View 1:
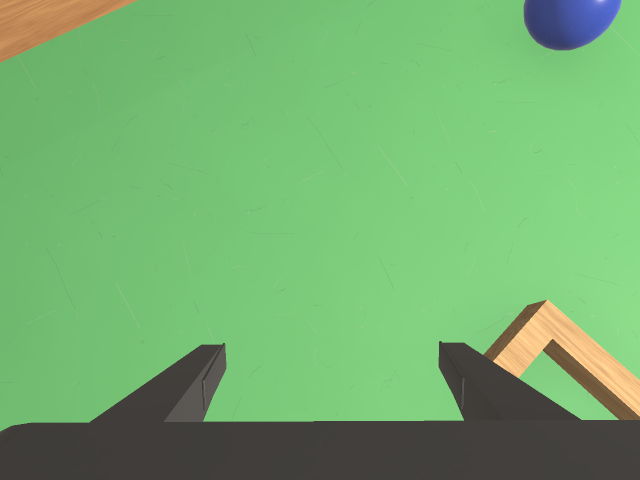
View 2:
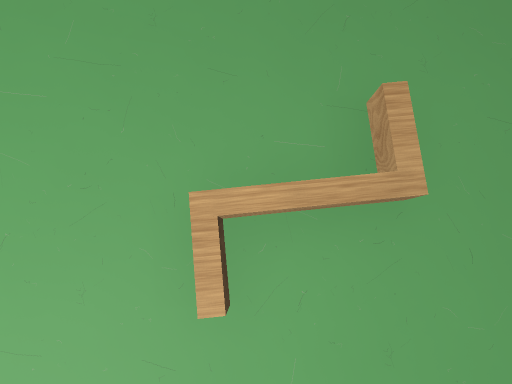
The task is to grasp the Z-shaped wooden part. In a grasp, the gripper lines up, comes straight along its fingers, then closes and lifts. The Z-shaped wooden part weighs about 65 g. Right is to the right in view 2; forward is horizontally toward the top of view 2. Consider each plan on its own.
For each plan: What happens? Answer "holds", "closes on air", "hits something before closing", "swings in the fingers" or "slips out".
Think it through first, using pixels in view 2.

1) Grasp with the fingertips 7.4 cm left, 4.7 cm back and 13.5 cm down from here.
Open fingertips: [351, 126] and [408, 54]
Their height above the table: 1.9 cm
Way in: clear.
The fingers overlap it by 0.8 cm from their tips.
They meet a corner or a slope.
That's too steep for friction to hold.
Answer: slips out

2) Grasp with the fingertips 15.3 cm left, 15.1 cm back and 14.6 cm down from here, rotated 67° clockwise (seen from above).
Open fingertips: [208, 240] and [305, 268]
Their height above the table: 0.8 cm
Way in: a finger hits the Z-shaped wooden part at [209, 217].
Answer: hits something before closing
